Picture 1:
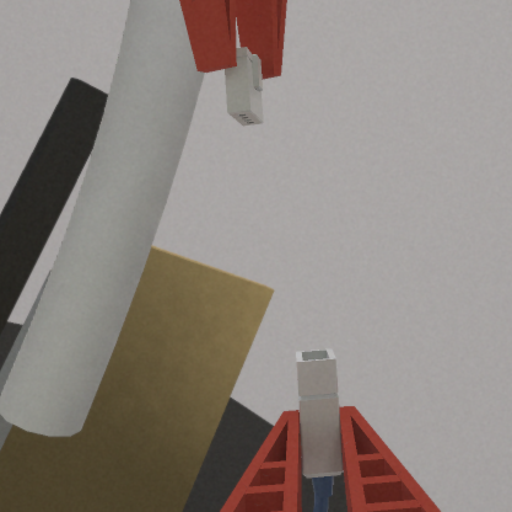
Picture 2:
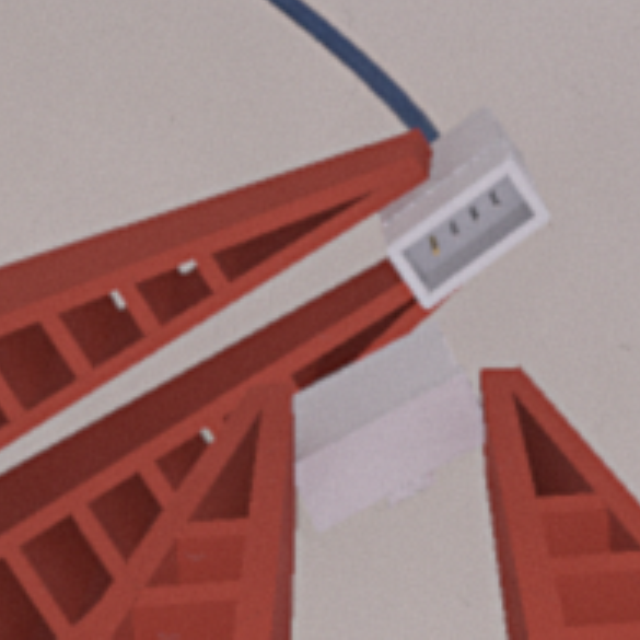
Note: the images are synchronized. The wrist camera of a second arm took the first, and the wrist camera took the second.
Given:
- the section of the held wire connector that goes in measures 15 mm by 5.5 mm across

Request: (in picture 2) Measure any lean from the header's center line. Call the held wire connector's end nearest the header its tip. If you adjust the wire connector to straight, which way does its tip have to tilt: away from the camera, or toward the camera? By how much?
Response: Toward the camera, 2 degrees

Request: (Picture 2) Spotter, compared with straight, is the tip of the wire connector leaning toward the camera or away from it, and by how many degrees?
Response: Away from the camera, 2°

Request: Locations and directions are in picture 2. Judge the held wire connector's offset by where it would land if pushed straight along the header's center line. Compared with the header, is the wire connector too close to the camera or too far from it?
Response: Too close

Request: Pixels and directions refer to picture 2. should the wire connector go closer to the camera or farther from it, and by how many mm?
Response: farther from the camera, 9.2 mm

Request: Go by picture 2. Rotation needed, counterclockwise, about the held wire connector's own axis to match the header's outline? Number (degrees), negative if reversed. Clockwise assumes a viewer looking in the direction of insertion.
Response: +9

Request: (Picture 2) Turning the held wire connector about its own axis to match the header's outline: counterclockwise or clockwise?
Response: counterclockwise

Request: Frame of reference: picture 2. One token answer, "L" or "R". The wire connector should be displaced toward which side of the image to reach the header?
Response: R

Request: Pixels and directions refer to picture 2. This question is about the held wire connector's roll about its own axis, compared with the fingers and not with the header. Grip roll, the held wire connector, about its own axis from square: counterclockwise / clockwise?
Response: counterclockwise

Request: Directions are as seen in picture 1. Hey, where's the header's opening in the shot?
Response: [315, 355]

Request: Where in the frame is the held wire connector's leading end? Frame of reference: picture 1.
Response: [246, 119]

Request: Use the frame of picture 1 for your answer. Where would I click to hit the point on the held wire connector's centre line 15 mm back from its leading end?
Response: [242, 59]

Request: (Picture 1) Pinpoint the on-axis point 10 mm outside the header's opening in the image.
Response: [312, 310]

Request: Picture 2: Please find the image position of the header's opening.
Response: [468, 233]

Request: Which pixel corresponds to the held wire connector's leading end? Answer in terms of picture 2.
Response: [375, 385]

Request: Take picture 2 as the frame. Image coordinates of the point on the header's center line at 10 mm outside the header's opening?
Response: [478, 263]

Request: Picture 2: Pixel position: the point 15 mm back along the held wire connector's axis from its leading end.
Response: [391, 450]

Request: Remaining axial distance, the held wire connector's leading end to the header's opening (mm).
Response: 55.6 mm

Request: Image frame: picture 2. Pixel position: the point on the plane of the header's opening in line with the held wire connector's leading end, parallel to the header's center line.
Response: [343, 189]

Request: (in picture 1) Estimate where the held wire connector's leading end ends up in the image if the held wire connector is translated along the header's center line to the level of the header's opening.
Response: [257, 365]

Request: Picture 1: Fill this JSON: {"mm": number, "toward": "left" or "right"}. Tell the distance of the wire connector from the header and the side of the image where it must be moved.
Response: {"mm": 13.3, "toward": "right"}

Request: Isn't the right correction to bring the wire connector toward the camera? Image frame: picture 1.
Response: No

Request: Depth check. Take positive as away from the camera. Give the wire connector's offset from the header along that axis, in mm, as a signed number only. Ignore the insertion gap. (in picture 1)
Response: -9.0

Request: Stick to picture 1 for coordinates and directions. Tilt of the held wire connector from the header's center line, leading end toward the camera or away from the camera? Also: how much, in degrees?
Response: toward, 3°
